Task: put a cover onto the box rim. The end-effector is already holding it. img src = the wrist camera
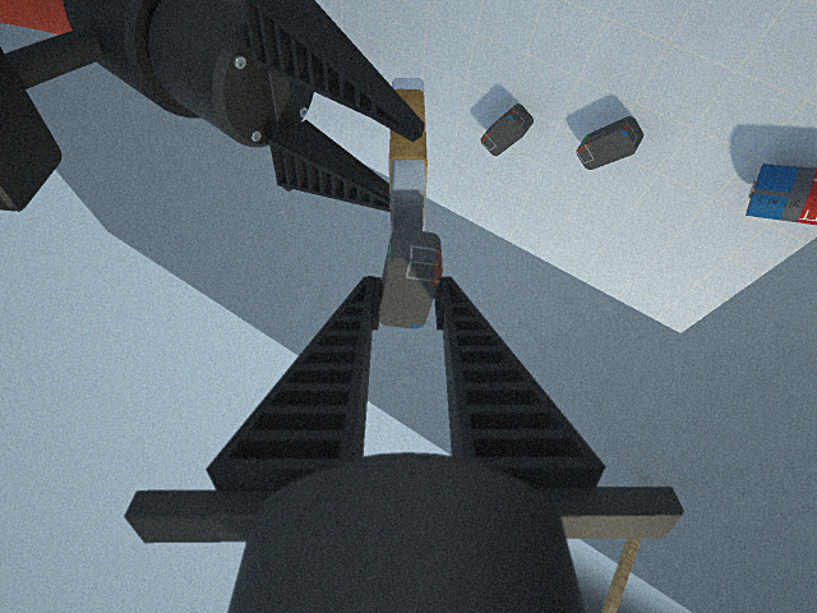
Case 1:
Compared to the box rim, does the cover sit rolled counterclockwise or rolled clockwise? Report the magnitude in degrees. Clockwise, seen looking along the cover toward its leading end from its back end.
Clockwise, 11°
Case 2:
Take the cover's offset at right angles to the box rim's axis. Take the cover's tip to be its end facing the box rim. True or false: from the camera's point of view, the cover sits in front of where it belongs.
False
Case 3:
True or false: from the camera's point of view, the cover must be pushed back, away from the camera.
False
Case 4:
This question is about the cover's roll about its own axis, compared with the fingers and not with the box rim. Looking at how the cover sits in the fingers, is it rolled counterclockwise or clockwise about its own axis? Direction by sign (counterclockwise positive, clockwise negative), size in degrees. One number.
-11
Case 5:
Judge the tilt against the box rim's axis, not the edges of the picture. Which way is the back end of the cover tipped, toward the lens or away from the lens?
Toward the lens
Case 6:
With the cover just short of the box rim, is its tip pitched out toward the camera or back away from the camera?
Back away from the camera
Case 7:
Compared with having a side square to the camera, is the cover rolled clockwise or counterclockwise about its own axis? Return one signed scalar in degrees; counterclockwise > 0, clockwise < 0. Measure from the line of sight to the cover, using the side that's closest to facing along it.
-11
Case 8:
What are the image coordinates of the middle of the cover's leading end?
(408, 266)
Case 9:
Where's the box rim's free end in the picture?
(408, 222)
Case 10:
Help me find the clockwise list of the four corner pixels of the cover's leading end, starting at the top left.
(392, 225), (443, 233), (422, 300), (378, 295)
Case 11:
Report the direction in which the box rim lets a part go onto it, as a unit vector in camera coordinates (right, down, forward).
[-0.01, -0.77, 0.63]
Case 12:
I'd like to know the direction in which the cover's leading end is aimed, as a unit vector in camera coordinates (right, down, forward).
[-0.01, -0.75, 0.66]
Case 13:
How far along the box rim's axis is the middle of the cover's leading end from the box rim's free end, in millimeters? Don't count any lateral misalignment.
17 mm
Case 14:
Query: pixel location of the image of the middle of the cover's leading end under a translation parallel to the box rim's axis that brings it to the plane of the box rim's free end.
(408, 233)
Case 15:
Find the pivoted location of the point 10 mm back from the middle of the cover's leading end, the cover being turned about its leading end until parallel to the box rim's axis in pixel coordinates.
(408, 288)
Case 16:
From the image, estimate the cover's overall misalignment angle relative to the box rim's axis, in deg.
2°
